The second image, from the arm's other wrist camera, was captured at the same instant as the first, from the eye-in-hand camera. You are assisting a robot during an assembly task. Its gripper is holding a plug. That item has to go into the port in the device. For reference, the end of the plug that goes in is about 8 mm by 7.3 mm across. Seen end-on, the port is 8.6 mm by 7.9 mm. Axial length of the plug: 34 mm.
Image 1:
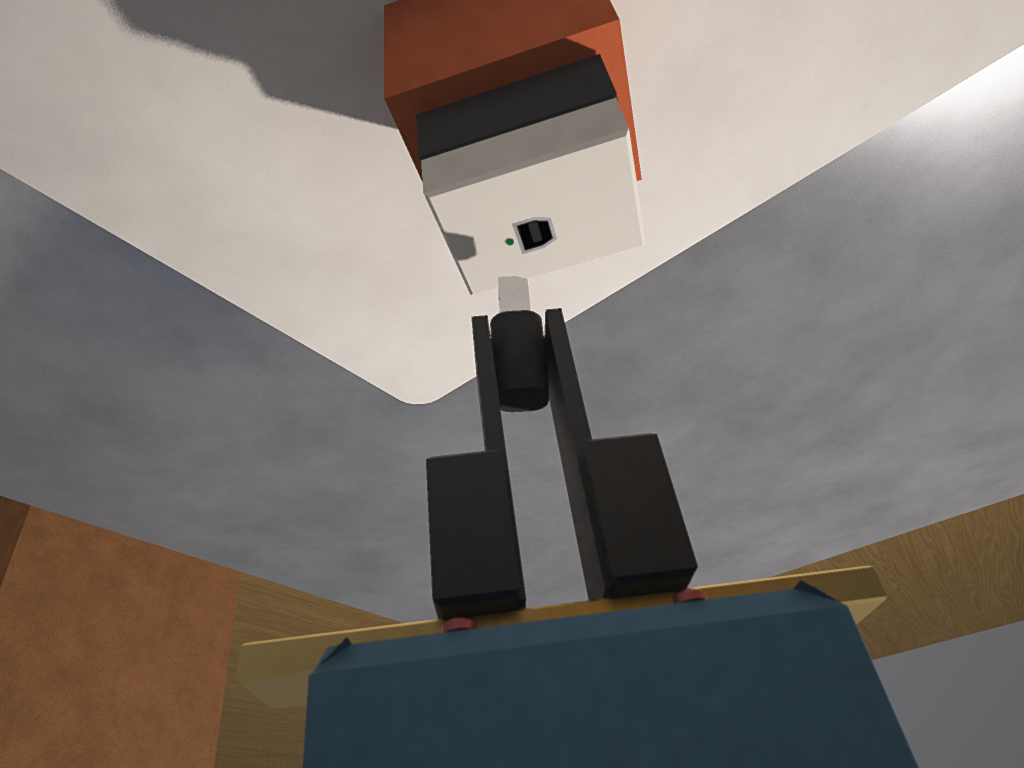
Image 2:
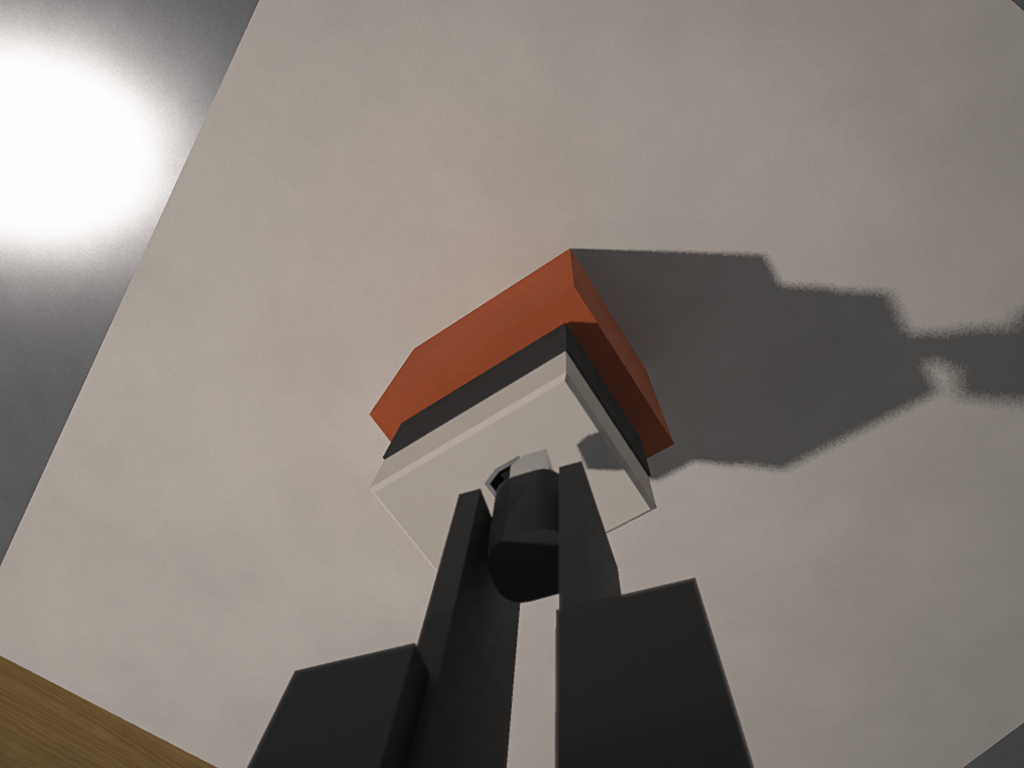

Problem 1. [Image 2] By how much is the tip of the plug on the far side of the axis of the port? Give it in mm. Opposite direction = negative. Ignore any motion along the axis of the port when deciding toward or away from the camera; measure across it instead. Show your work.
Image 2: tip at (534, 472), port at (513, 485)
Image 1: tip at (512, 286), port at (535, 233)
Let g be the gap along the axis, d the offset away from image 2's camera, and s the offset to the right in image 2
s ≈ 3.8 mm
In image 2 it looks -2.8 mm out along the axis: 0.49 g + 0.87 d - 0.02 s = -2.8
In image 1 it looks 11.2 mm out along the axis: 0.64 g - 0.63 d - 0.44 s = 11.2
Solving: g = 11.0 mm, d = -9.3 mm
Answer: -9.3

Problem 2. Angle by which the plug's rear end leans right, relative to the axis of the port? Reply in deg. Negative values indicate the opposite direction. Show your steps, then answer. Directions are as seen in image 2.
Tip at (534, 472)
30 mm back along its center line: (532, 553)
If it were straight, that would be at (527, 571)
The difference has a component of 3.7 px right
At about 6.96 px/mm, that's 3.7 / 6.96 = 0.5 mm
Its rear end leans asin(0.5 / 30) = 1° that way, so its tip points left
Answer: 1

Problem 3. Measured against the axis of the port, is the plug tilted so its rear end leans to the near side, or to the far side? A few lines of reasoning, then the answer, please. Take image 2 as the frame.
Tip at (534, 472)
30 mm back along its center line: (532, 553)
If it were straight, that would be at (527, 571)
The difference has a component of 18.0 px to the near side
At about 5.86 px/mm, that's 18.0 / 5.86 = 3.1 mm
Its rear end leans asin(3.1 / 30) = 6° that way, so its tip points to the far side
Answer: Near side

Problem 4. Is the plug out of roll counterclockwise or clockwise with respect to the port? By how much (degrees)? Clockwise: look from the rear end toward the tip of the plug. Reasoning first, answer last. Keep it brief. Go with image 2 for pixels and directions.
Across its tip, its midline runs from (515, 478) to (552, 467)
Matched to the port, that would run from (517, 482) to (550, 463)
So it's rolled about 15° clockwise
Answer: Clockwise, 15 degrees
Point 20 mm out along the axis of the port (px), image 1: (547, 288)
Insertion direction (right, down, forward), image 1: [-0.12, -0.78, 0.62]
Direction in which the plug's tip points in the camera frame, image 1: [-0.06, -0.83, 0.55]
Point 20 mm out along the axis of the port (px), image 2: (506, 540)
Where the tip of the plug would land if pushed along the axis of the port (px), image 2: (536, 447)
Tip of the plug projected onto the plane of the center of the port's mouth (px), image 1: (507, 257)

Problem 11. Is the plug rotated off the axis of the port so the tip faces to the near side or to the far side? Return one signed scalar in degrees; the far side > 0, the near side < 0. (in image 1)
-4
